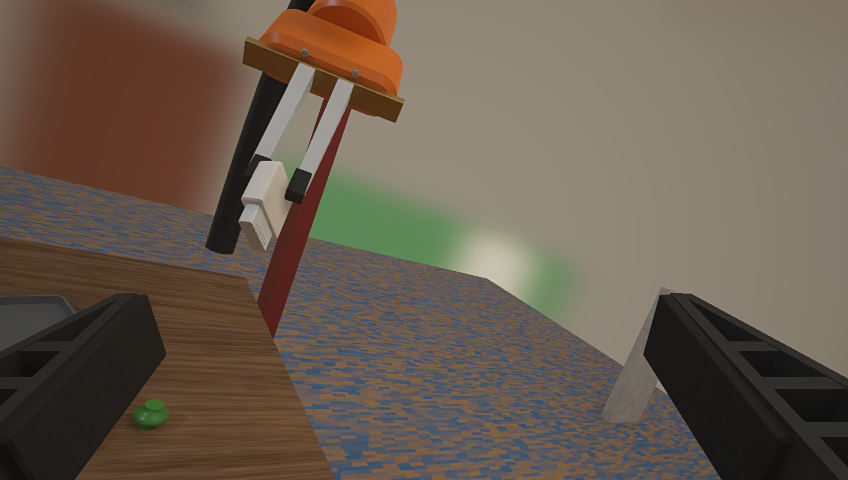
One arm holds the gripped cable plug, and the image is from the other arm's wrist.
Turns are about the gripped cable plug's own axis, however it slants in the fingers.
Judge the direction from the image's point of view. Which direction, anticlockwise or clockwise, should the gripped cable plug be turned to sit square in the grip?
Clockwise
